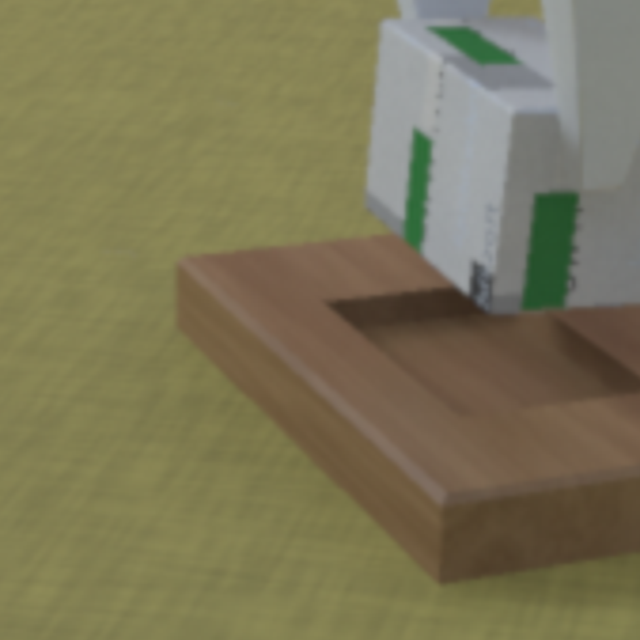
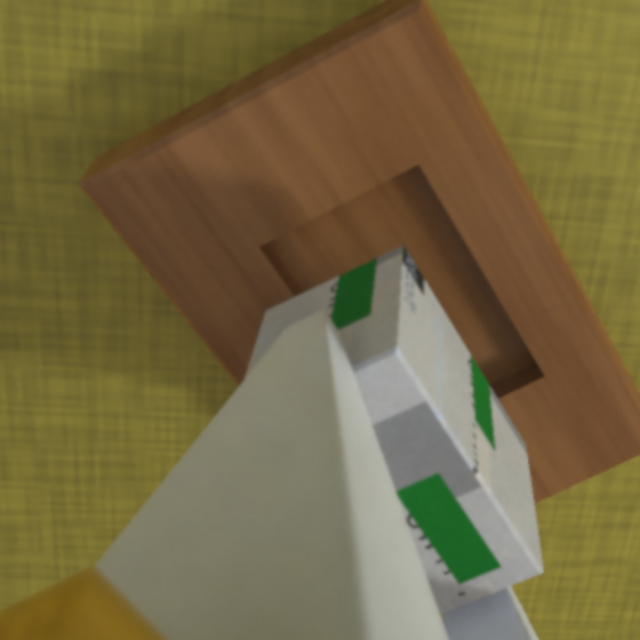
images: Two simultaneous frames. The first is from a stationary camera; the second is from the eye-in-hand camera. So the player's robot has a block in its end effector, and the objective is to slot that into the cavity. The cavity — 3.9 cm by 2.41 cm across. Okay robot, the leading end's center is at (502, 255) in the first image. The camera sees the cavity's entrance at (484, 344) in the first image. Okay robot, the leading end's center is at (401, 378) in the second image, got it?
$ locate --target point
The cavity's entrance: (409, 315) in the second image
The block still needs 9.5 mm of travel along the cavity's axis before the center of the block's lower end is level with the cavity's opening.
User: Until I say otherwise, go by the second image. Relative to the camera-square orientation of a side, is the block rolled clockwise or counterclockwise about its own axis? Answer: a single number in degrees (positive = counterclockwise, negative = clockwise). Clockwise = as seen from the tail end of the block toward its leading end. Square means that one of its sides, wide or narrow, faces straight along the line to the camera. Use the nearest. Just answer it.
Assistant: 31
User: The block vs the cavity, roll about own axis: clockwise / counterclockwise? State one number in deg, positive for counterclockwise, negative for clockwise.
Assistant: 0
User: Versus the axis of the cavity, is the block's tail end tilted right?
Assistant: No
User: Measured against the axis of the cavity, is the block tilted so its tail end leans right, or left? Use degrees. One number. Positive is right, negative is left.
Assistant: -4
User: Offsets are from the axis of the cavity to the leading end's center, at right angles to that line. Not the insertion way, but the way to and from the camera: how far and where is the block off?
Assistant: 3.6 mm too far from the camera
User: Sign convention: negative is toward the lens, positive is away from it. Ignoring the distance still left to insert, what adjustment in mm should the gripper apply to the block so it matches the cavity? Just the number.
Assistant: -3.6
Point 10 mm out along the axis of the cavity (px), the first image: (488, 261)
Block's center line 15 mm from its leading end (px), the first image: (517, 129)
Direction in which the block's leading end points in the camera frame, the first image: [-0.09, 0.91, 0.41]
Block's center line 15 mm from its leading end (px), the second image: (397, 454)
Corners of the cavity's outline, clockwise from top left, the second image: (259, 246), (418, 164), (544, 376), (401, 445)
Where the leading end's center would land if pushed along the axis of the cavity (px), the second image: (398, 337)
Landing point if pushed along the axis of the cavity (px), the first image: (499, 333)
